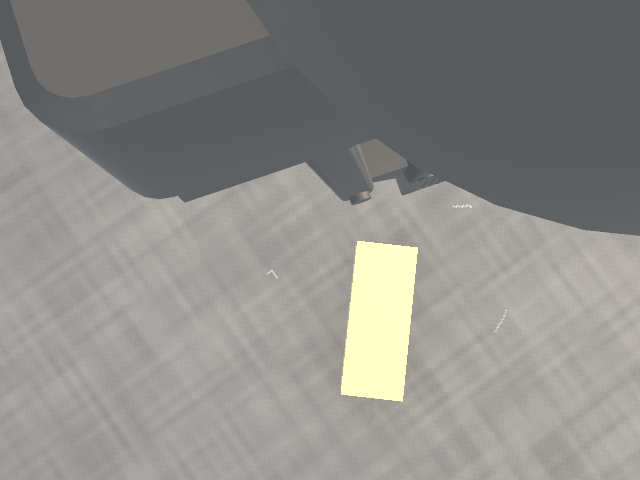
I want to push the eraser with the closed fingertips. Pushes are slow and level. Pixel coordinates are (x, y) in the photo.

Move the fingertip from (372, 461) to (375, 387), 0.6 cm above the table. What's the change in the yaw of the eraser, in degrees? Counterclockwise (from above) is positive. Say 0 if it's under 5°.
0
